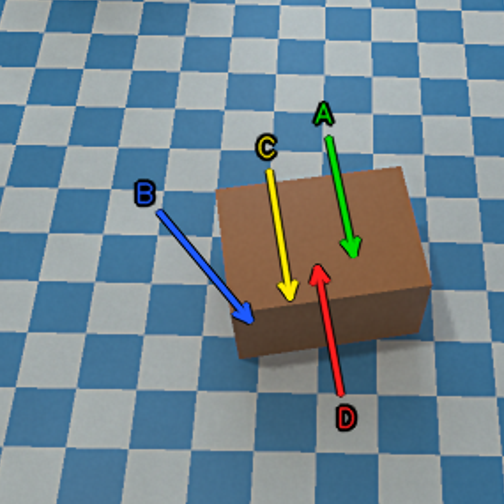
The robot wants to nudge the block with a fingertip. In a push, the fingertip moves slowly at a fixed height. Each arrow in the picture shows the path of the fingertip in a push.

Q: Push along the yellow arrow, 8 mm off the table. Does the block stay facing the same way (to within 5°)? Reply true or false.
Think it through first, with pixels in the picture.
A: The push goes from (269, 171) to (290, 297).
In the picture, it goes mostly down.
The center of mass is at (319, 263). Projected to the push's height, it's at (319, 278).
The push's line passes left of the center of mass.
Pushing down, left of the center of mass, turns it counterclockwise.
Answer: false
